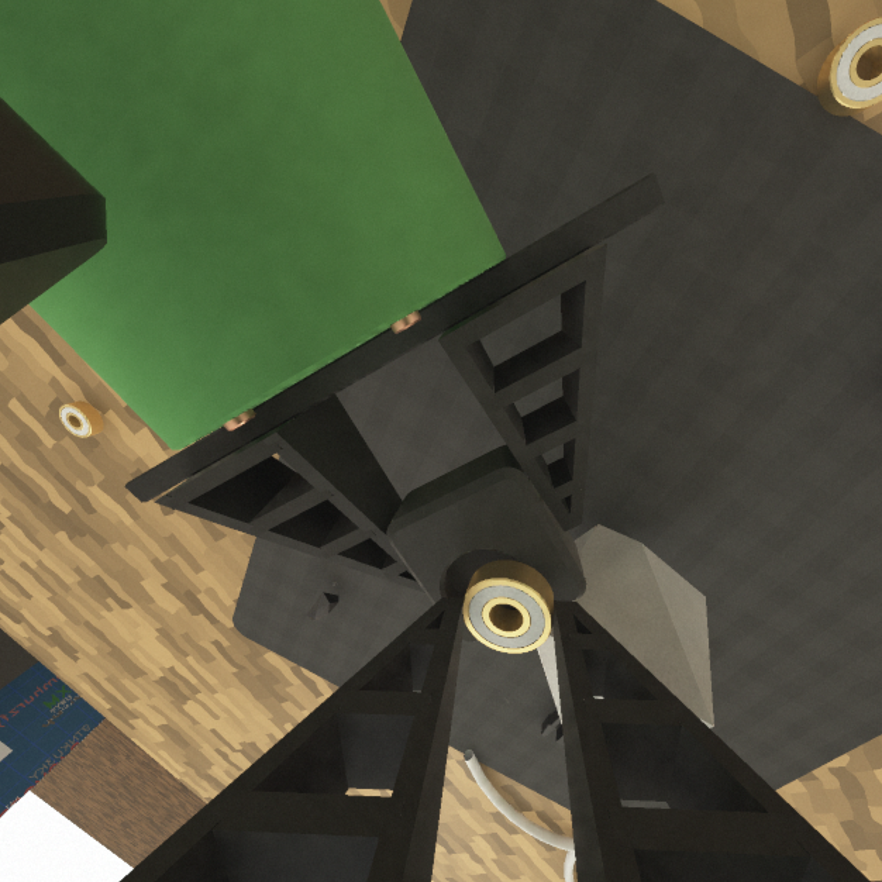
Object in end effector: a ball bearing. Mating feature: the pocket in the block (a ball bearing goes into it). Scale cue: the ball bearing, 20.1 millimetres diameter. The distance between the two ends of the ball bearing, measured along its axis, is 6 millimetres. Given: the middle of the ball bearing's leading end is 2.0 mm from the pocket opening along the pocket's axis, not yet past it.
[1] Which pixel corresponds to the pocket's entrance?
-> [485, 588]
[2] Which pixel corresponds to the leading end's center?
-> [510, 596]
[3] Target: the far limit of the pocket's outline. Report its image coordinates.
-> [484, 622]
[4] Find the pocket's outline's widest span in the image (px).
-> 85 px
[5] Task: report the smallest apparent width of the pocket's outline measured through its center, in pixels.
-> 70 px
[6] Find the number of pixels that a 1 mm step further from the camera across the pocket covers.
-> 3.5
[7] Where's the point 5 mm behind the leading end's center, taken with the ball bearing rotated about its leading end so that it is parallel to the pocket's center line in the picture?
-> [510, 613]
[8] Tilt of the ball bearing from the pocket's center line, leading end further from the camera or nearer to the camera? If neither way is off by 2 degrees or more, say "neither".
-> neither
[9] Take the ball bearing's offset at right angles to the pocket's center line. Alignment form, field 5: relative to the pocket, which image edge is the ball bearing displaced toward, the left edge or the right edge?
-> Right edge
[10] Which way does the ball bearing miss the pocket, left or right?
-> right
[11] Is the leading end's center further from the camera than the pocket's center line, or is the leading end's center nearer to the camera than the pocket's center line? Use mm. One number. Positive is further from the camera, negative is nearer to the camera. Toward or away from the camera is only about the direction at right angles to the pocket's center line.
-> 0.1
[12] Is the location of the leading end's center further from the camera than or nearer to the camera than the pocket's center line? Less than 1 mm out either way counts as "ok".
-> ok
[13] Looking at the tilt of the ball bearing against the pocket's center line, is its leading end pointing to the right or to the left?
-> right
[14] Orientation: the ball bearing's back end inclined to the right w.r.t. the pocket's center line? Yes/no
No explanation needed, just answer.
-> no
